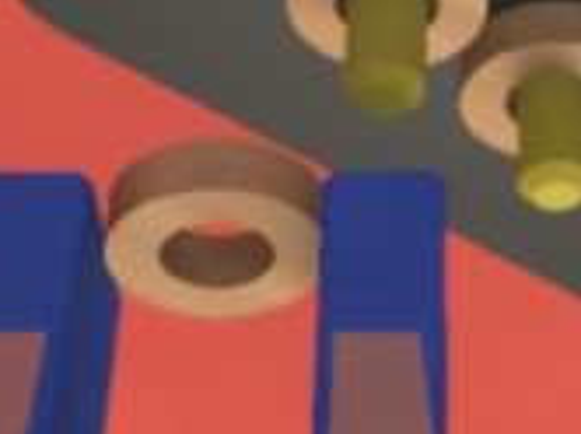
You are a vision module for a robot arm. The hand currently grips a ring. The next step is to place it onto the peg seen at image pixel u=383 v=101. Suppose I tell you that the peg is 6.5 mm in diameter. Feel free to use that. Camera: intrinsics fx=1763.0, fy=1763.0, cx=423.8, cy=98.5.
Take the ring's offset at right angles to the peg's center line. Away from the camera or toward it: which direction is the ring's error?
Away from the camera.
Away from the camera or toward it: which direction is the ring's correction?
Toward the camera.
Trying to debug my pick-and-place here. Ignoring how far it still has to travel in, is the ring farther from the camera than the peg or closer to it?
Farther
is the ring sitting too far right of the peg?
no
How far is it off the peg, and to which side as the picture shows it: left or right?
12.0 mm to the left
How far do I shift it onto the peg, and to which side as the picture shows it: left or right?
12.0 mm to the right
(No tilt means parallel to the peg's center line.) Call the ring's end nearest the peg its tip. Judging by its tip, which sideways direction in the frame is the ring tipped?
Left
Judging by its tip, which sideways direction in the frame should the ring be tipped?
Right
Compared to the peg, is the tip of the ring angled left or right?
Left.
